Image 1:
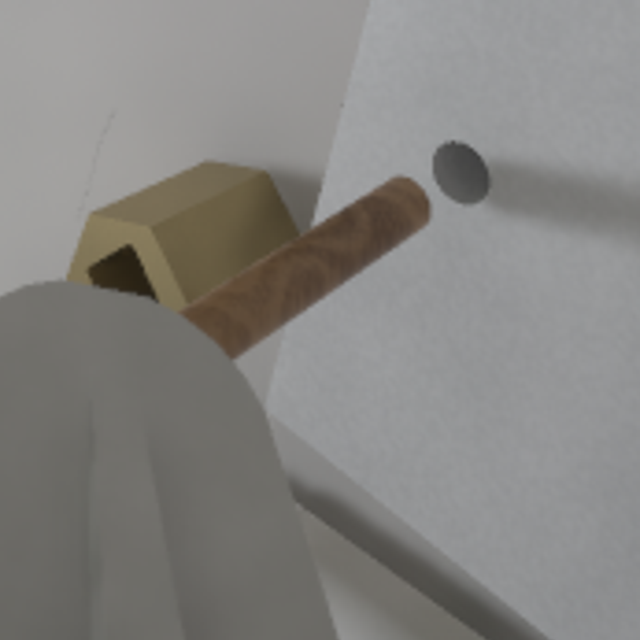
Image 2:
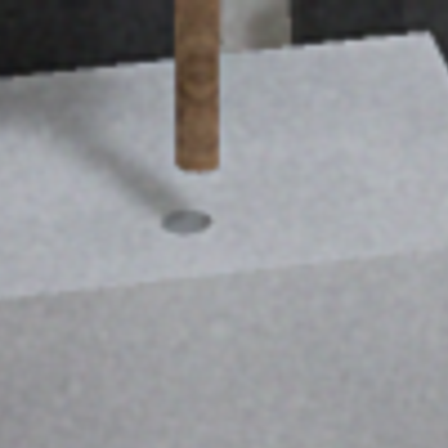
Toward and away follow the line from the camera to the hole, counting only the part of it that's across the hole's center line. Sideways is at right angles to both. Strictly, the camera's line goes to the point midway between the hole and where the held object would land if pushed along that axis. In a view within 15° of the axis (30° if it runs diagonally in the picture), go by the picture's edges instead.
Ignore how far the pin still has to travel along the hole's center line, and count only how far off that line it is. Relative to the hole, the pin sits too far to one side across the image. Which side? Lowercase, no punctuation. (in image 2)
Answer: right
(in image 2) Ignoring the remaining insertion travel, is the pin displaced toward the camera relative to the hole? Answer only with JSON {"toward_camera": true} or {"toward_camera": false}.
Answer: {"toward_camera": true}
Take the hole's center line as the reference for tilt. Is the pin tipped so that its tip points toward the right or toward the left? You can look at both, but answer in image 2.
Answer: Its tip points toward the left.
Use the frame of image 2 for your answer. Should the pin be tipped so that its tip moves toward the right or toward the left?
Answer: Its tip should move toward the right.
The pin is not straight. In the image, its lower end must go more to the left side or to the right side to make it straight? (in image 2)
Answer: right
